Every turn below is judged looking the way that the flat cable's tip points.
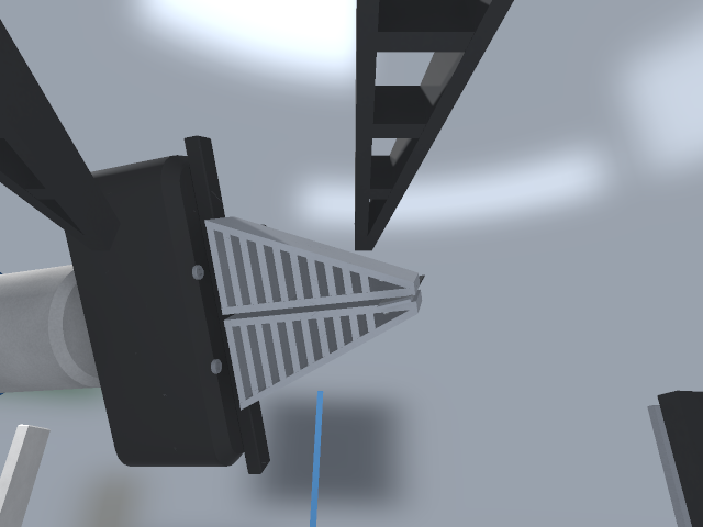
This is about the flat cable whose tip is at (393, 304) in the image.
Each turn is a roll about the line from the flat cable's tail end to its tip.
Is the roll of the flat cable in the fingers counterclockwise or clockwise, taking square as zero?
clockwise

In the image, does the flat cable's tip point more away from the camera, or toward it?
toward
